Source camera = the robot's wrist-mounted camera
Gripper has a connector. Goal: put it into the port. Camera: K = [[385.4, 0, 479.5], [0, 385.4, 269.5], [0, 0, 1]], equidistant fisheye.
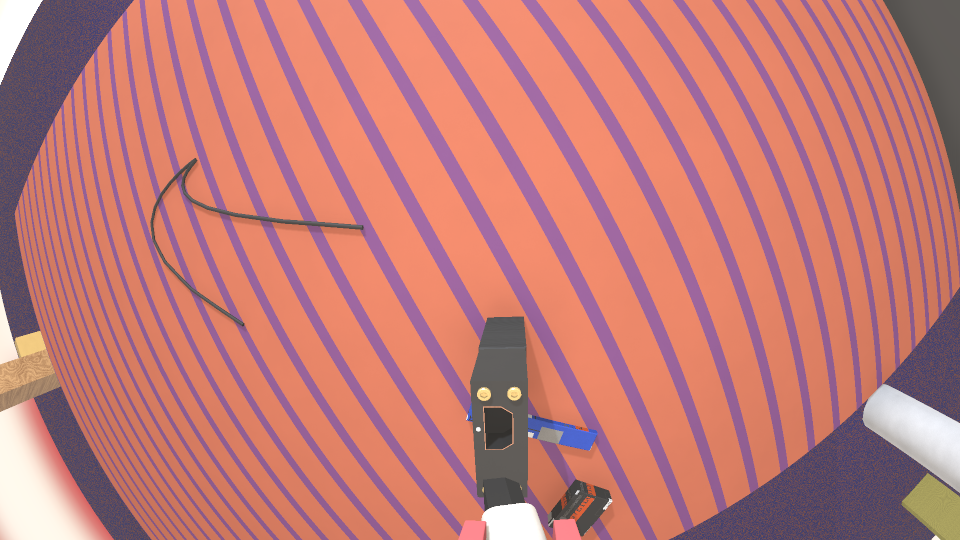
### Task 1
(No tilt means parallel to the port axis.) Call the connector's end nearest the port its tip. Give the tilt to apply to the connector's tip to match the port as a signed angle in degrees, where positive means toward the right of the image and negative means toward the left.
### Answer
+11°

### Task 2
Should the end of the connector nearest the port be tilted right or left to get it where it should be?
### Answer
right

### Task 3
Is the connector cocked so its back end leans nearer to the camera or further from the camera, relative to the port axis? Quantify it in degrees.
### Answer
0°

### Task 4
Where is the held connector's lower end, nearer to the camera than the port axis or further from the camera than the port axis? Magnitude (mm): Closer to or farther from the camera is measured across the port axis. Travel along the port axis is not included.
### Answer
1.5 mm further
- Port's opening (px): (498, 429)
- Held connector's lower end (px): (501, 501)
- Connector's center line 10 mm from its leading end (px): (506, 521)
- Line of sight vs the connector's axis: 42°
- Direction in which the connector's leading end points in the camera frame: [-0.11, -0.12, 0.99]
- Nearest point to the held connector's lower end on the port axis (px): (492, 497)
